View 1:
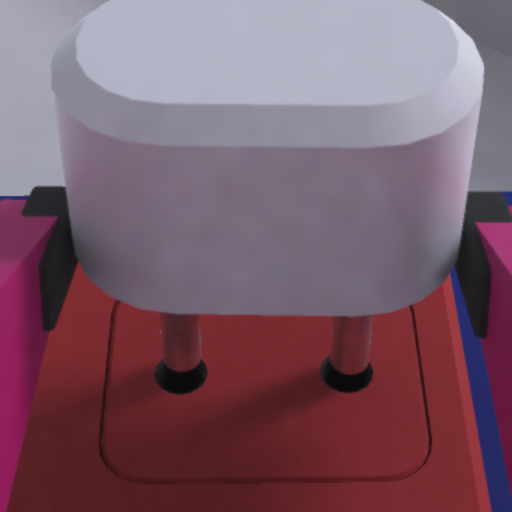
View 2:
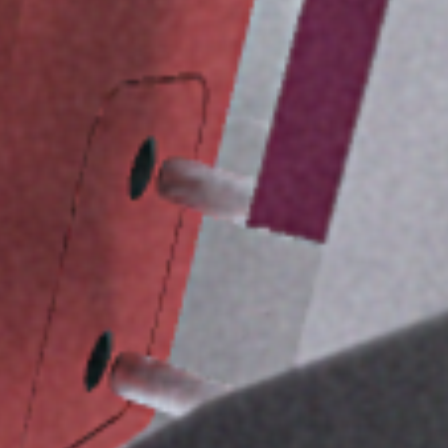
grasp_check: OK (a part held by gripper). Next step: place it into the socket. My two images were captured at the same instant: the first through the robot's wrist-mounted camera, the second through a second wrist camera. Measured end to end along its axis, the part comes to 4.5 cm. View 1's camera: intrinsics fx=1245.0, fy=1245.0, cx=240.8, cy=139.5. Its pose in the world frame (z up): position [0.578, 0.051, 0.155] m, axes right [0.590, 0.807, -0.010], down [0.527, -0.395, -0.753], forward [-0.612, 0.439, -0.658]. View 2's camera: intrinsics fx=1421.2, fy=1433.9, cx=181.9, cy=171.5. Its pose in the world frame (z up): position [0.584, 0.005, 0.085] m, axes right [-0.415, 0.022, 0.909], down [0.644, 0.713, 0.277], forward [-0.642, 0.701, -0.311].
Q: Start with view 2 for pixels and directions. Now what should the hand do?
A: It's lined up and straight, so slide it straight in.
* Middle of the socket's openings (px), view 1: (263, 372)
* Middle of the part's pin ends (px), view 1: (265, 360)
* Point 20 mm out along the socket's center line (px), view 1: (263, 251)
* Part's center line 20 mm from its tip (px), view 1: (265, 237)
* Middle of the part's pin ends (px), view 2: (139, 274)
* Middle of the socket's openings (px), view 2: (120, 265)
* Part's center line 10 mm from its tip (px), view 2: (238, 306)
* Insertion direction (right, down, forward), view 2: [-0.91, -0.28, 0.31]
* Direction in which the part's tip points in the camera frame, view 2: [-0.91, -0.28, 0.31]
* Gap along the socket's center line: 2 mm
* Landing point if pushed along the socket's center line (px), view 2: (120, 267)
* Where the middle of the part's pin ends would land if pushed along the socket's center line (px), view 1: (265, 371)
